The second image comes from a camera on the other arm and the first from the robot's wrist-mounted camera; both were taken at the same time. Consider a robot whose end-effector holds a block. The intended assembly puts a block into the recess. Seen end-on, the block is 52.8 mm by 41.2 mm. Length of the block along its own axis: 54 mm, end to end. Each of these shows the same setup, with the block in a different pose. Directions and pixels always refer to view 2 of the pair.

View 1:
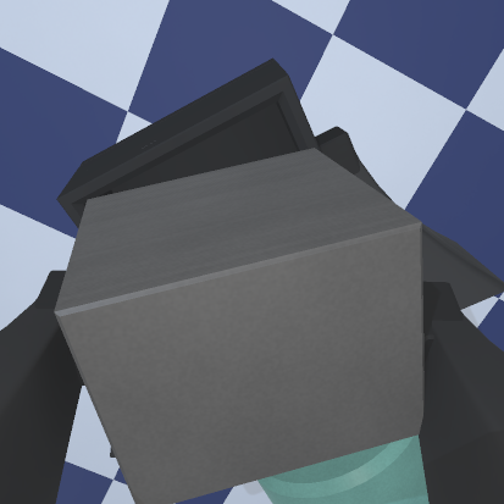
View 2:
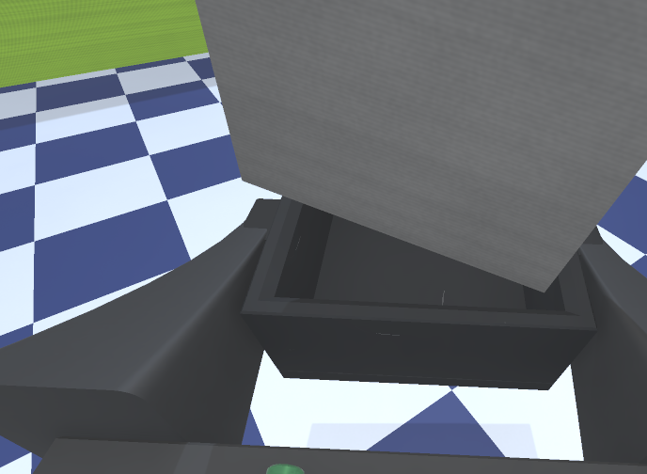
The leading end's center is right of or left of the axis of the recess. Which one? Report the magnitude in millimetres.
Right, 0.1 mm
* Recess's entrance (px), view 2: [424, 211]
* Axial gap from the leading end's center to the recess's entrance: 14.4 mm

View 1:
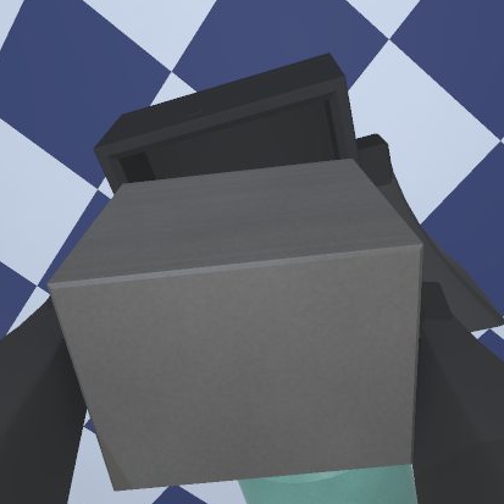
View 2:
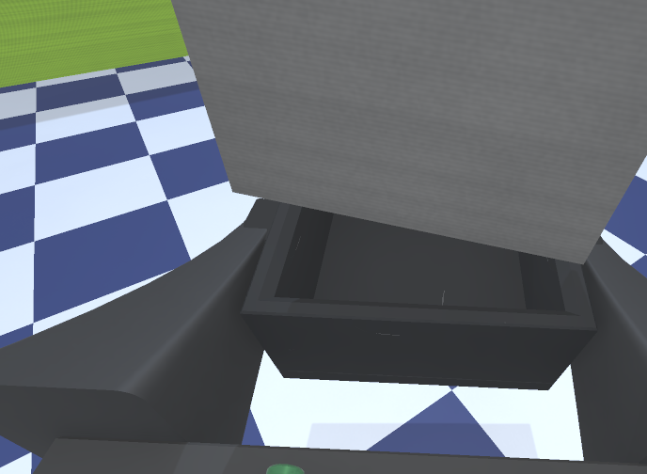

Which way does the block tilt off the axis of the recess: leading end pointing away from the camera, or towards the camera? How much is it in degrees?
Towards, 5.6°

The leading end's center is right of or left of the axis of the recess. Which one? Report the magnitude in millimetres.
Right, 0.2 mm
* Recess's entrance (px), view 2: [424, 211]
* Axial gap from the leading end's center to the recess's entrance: 18.8 mm

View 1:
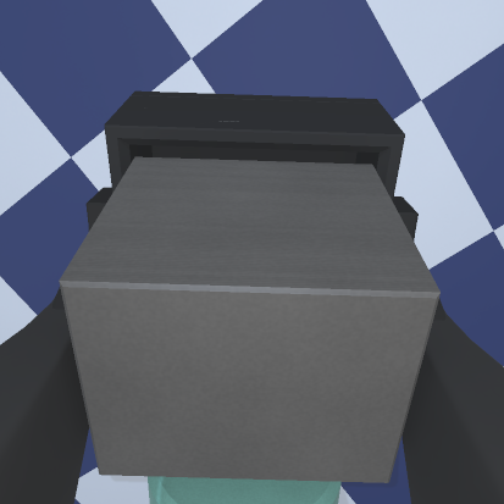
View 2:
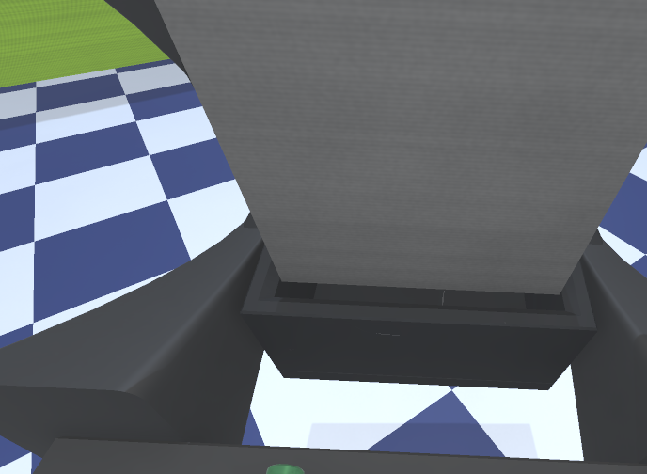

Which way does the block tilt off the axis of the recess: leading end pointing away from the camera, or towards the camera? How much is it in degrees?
0.0°

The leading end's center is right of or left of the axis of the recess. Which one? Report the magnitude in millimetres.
0.0 mm
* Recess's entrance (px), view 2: [424, 211]
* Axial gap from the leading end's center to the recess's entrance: 0.3 mm

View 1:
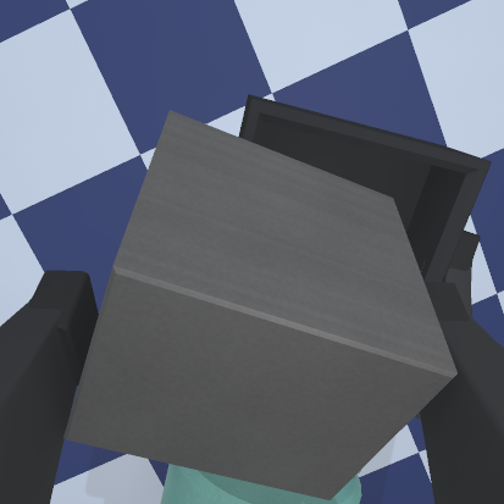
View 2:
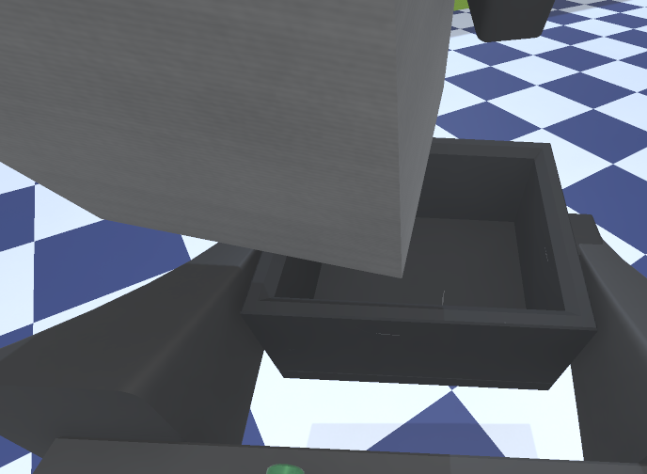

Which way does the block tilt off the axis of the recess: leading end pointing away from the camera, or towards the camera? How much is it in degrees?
Away, 17.5°

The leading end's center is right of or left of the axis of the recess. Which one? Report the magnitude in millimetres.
Left, 25.9 mm
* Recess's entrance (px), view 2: [424, 211]
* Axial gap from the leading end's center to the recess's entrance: 16.7 mm

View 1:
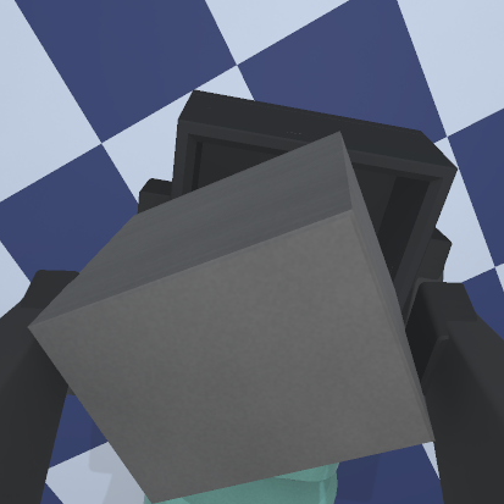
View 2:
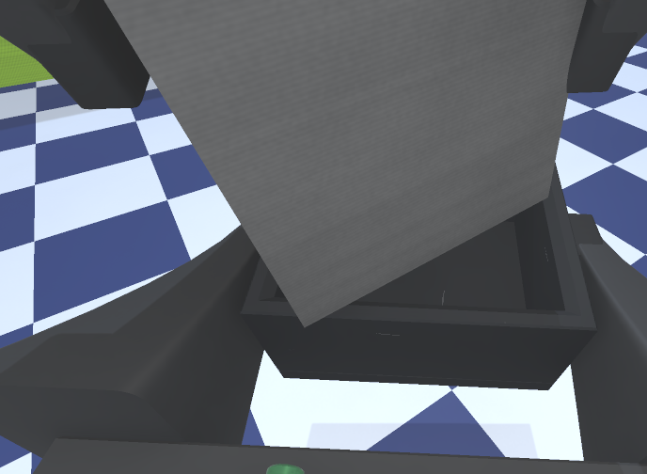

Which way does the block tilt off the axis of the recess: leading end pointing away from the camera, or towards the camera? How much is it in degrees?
Towards, 3.4°

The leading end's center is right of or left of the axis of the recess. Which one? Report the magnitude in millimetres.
Left, 8.0 mm
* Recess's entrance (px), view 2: [424, 211]
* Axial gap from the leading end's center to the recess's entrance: 4.1 mm

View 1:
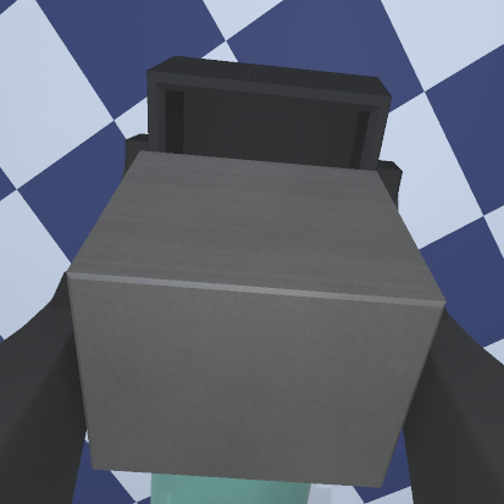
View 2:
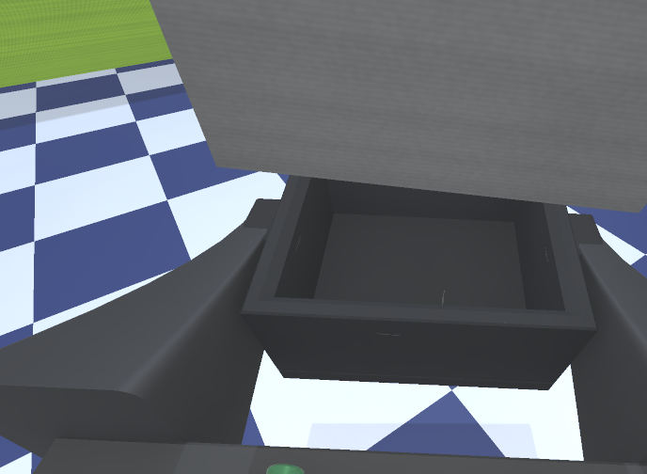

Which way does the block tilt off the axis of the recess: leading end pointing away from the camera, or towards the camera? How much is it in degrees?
Away, 1.8°

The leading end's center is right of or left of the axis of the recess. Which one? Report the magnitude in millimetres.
Right, 1.3 mm
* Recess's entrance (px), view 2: [424, 211]
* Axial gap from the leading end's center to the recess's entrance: 31.5 mm
